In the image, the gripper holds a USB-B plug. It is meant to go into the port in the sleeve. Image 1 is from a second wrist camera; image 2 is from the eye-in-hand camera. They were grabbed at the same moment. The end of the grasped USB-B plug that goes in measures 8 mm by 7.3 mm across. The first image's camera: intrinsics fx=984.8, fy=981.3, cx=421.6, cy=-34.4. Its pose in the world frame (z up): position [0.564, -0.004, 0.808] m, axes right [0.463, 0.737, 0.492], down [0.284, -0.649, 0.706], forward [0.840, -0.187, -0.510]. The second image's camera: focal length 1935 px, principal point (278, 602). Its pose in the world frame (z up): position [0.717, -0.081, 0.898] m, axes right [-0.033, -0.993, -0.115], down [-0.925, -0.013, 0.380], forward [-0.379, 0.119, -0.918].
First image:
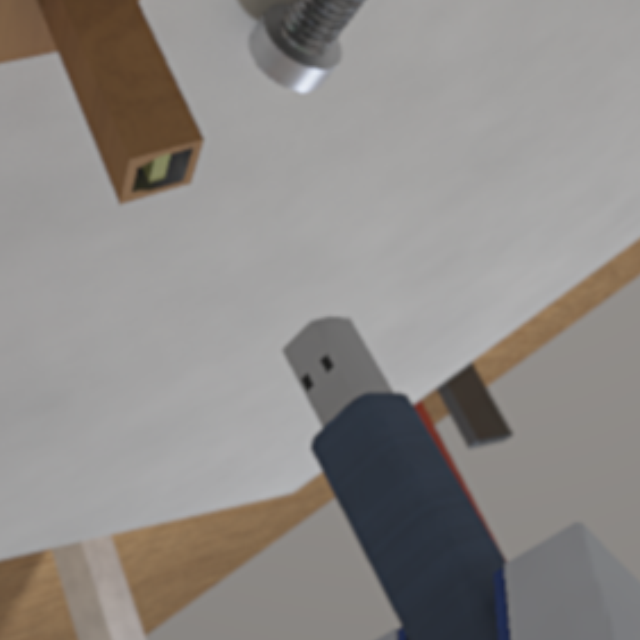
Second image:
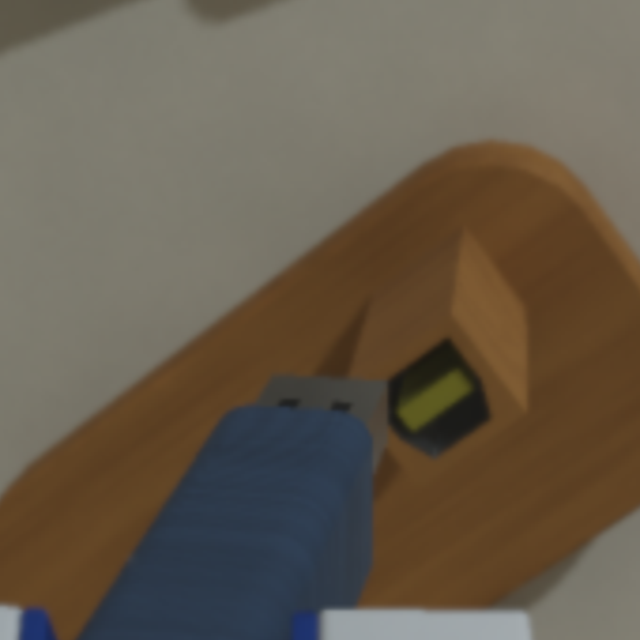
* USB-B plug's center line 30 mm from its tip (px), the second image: (231, 622)
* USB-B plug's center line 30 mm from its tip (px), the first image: (437, 560)
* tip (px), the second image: (331, 426)
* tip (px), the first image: (312, 335)
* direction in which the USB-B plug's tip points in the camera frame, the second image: [0.21, -0.44, 0.87]
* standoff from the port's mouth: 29 mm
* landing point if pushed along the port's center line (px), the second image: (363, 320)
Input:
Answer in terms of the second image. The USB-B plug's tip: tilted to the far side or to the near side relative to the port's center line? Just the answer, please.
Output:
near side
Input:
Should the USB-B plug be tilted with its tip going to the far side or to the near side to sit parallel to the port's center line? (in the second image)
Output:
far side
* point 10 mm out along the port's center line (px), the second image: (429, 439)
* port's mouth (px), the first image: (161, 172)
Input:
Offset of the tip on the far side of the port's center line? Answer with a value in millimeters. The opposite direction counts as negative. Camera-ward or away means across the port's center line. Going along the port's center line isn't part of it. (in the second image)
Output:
-6
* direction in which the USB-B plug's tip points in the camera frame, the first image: [-0.53, -0.62, 0.58]
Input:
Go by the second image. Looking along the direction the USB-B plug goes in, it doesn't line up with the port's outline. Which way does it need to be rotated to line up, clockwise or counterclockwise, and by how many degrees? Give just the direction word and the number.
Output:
counterclockwise 38.0
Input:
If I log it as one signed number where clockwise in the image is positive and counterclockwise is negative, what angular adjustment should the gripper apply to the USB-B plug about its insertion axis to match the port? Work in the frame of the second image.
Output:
-38.0°
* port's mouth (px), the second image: (434, 402)
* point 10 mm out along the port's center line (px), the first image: (188, 232)
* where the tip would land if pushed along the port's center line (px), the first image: (223, 152)
